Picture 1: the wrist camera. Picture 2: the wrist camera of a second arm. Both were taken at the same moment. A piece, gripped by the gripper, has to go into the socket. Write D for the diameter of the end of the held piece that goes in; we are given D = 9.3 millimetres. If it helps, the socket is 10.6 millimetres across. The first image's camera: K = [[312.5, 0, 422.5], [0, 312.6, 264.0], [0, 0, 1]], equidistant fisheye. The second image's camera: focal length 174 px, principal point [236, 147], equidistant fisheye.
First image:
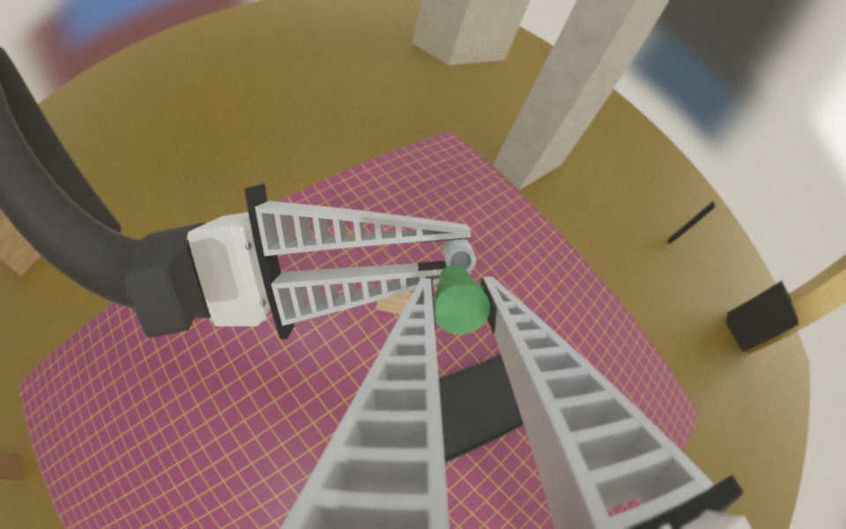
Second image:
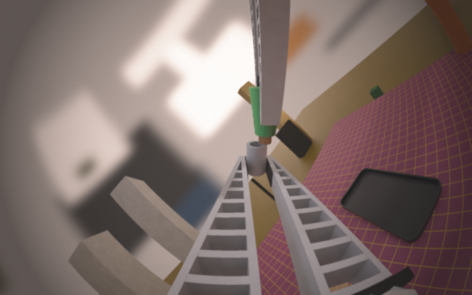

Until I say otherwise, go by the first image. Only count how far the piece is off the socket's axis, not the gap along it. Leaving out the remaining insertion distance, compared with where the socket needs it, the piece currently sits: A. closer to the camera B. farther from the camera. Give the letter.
B

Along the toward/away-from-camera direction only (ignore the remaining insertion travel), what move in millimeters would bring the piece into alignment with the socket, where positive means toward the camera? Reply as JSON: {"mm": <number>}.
{"mm": 3.8}

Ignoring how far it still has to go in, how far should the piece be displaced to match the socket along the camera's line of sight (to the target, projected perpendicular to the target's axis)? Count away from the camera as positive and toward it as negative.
-3.8 mm

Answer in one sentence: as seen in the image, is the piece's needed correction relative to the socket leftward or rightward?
Its needed correction is rightward.

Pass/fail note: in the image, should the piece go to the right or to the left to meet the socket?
To the right
